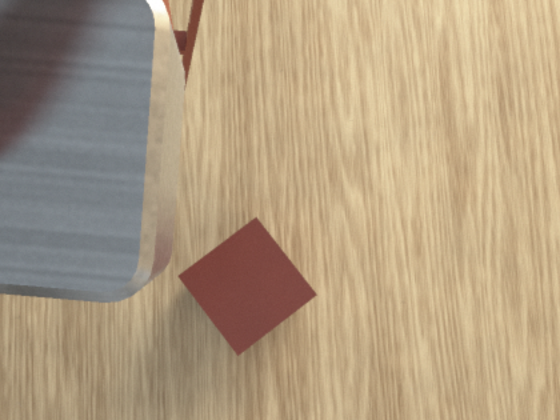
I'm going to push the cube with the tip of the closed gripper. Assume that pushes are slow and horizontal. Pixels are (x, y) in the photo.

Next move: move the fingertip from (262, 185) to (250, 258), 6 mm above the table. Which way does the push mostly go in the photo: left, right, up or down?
down

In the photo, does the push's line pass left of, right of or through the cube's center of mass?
Through it

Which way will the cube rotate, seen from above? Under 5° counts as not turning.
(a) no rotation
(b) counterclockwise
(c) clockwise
a
